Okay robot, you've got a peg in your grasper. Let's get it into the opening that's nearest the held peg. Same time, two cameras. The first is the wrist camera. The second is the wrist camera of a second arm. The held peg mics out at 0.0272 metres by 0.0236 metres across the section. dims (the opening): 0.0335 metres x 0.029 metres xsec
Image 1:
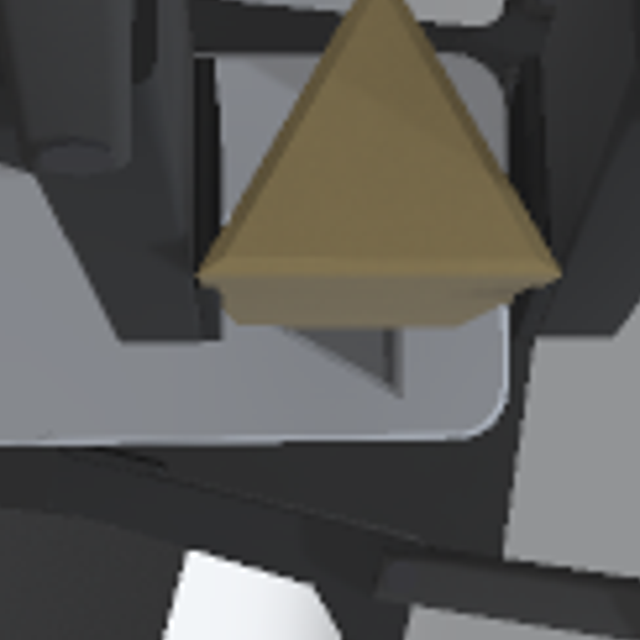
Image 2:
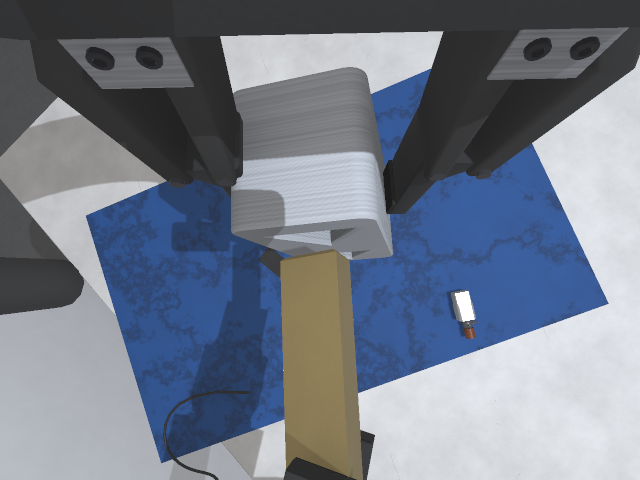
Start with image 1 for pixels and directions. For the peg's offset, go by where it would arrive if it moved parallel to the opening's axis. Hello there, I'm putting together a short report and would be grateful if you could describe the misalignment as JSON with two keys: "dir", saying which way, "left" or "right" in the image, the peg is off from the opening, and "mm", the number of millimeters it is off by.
{"dir": "right", "mm": 3.4}

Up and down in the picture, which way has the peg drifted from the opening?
Down

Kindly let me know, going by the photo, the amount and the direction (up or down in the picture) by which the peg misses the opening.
Down, 1.2 mm

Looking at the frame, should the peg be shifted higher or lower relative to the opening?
Higher

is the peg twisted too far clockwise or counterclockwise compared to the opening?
counterclockwise

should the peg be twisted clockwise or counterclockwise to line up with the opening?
clockwise
